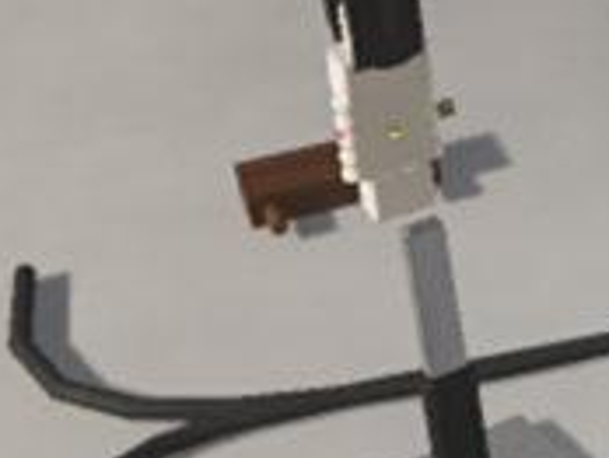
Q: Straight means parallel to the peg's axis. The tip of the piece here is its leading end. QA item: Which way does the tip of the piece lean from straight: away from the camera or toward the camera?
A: The tip leans 4° away from the camera.

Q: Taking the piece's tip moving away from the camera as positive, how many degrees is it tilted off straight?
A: 4°

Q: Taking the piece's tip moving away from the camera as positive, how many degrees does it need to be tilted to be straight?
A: -4°

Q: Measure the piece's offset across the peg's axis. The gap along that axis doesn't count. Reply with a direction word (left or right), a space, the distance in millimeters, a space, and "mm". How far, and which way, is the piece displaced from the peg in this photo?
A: left 4.1 mm

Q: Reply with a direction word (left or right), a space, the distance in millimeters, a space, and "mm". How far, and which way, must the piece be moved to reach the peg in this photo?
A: right 4.1 mm
